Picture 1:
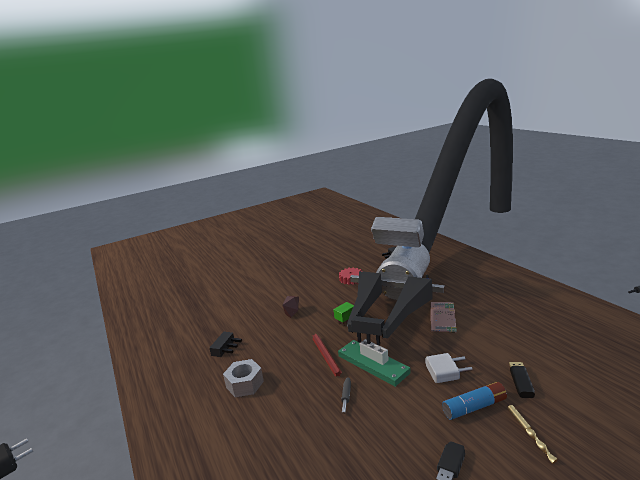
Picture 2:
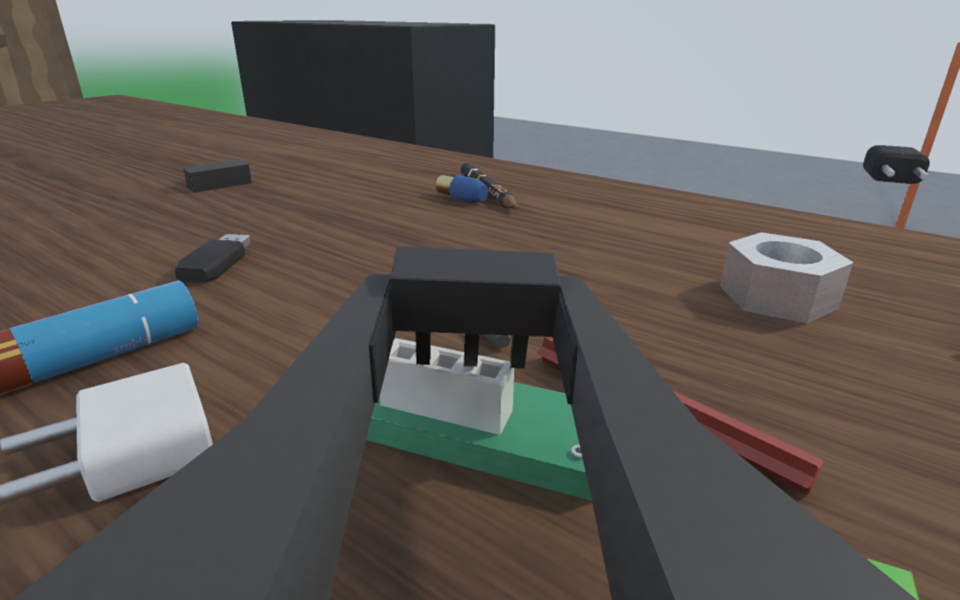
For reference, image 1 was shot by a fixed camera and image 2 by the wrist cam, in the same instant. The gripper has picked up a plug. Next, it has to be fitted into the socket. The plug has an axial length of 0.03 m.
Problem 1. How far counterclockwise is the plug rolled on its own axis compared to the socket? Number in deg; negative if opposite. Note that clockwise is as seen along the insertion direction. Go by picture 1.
20.5
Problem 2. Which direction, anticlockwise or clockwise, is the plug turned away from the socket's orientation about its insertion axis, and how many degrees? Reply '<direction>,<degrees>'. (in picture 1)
anticlockwise,20.5
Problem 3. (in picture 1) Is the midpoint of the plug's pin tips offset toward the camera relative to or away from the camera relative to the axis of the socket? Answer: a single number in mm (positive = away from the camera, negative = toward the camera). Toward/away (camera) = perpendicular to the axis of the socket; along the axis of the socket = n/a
5
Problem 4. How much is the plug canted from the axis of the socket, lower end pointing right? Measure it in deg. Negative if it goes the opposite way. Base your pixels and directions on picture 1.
-1.6
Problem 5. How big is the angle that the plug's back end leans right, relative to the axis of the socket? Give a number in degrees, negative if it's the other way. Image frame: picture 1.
1.6
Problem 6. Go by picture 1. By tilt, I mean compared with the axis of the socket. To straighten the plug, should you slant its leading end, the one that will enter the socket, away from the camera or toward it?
away
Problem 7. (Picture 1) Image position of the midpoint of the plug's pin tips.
[368, 343]
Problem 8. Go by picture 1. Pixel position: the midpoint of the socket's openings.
[373, 346]
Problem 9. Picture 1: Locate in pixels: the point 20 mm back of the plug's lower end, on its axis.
[368, 327]
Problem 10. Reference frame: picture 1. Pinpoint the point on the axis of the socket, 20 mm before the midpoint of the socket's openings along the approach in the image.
[372, 332]
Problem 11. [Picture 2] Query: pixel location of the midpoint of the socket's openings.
[445, 359]
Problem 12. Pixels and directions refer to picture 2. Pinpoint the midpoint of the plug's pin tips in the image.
[470, 361]
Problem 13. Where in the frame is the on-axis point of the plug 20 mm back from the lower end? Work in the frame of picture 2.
[473, 299]
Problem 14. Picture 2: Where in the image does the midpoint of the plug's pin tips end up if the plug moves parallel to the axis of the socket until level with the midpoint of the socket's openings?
[470, 365]
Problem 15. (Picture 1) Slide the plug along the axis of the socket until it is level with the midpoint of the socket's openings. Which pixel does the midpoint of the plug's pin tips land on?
[368, 343]
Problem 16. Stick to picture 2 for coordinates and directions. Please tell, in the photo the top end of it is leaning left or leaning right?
right
